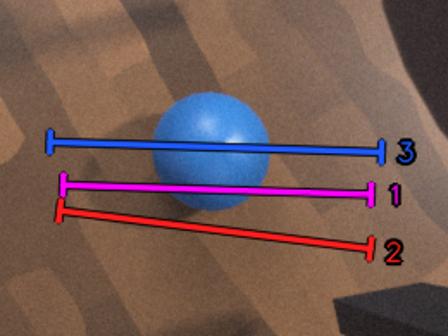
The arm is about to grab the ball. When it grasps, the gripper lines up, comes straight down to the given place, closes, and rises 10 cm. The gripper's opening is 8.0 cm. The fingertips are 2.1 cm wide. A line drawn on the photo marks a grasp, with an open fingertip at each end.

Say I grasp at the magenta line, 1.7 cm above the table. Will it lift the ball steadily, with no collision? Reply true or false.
true
